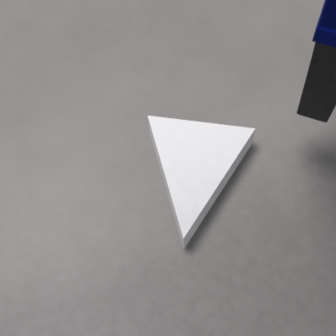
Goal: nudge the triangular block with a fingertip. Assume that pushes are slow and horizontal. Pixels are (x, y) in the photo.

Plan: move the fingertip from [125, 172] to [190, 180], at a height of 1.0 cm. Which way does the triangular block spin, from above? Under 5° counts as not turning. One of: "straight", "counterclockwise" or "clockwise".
counterclockwise
